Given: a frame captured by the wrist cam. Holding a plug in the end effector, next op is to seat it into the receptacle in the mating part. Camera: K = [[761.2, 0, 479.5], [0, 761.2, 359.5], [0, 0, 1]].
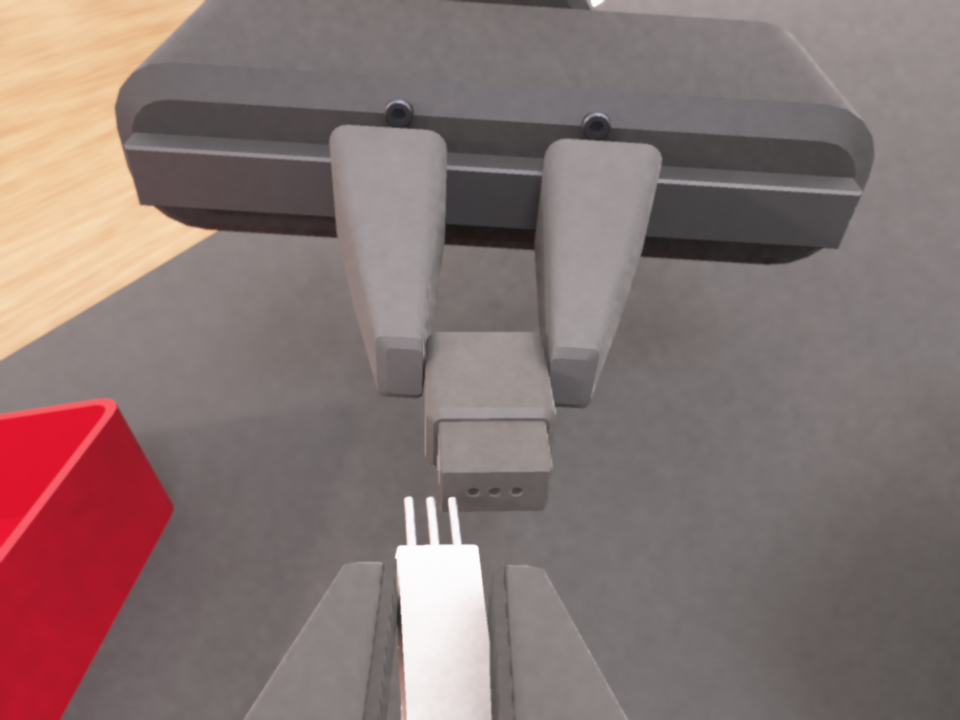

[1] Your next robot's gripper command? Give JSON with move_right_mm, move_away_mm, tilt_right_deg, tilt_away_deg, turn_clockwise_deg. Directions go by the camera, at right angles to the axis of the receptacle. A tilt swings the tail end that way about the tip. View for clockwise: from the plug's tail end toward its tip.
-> {"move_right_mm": 7.5, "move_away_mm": 1.1, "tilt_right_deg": -3, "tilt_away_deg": -7, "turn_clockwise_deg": -8}
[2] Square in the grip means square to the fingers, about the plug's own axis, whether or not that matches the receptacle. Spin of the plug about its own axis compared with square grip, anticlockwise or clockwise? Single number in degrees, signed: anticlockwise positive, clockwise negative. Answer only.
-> -8.8
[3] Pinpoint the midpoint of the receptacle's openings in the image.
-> x=495, y=492
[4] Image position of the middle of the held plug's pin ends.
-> x=430, y=499
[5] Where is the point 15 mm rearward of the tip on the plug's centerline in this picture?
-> x=441, y=626
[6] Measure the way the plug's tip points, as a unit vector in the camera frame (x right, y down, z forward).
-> [-0.12, -0.74, 0.66]
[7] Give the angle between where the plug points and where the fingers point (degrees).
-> 23.5°
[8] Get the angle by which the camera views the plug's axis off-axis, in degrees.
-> 58.7°
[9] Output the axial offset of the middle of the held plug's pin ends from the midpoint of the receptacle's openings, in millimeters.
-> 1.4 mm
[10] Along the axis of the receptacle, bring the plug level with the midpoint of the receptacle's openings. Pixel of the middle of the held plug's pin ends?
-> x=430, y=490
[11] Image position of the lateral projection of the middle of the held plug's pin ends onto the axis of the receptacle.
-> x=495, y=501
